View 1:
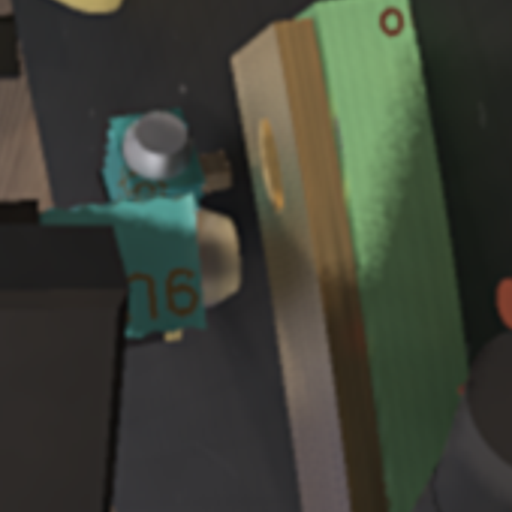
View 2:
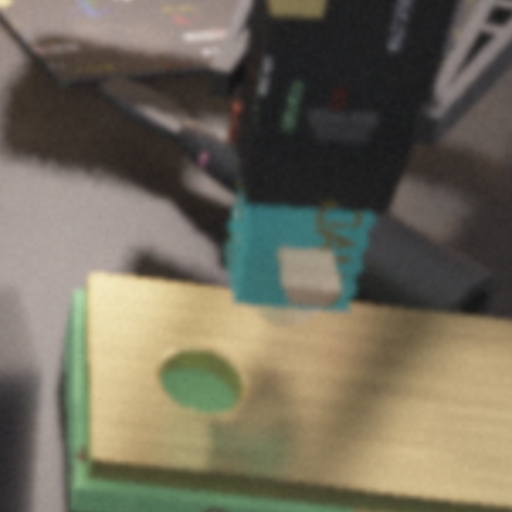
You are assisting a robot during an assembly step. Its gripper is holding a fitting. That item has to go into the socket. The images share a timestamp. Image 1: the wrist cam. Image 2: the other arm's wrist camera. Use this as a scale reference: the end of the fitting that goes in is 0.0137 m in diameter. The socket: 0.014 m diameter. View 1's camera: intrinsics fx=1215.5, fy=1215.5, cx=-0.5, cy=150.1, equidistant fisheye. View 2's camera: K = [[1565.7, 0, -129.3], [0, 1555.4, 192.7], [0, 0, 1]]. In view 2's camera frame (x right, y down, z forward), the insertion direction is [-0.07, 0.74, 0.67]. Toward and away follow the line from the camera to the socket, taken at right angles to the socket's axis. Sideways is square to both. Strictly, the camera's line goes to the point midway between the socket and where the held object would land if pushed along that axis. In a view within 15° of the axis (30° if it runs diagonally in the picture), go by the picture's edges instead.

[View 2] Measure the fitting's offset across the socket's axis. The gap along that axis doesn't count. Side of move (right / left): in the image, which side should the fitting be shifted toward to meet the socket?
Left
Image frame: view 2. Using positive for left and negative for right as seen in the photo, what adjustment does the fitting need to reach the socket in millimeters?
+8.0 mm
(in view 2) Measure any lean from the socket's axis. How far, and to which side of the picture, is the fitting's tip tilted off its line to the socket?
5° to the right
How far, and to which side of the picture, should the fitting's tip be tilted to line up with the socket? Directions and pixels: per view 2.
5° to the left
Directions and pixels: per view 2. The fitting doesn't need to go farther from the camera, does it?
No, it doesn't.
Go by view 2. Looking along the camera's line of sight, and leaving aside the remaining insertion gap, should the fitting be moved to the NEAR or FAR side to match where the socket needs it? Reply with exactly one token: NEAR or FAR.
NEAR
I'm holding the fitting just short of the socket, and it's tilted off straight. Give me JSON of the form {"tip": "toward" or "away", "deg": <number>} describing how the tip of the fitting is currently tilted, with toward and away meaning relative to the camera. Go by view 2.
{"tip": "toward", "deg": 3}
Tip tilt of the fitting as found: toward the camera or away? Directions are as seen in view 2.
As found, the tip is tilted 3° toward the camera.
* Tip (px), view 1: (231, 254)
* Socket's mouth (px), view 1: (270, 164)
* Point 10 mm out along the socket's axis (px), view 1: (205, 175)
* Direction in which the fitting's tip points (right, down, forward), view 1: [0.99, -0.10, 0.02]
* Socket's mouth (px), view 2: (202, 378)
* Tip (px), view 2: (279, 305)
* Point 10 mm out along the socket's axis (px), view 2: (215, 337)
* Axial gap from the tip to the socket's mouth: 9.4 mm
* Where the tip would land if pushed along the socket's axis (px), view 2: (266, 343)
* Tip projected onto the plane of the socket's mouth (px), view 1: (295, 243)
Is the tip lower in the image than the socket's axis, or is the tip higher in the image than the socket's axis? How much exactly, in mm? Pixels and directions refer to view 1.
Lower, 11.9 mm
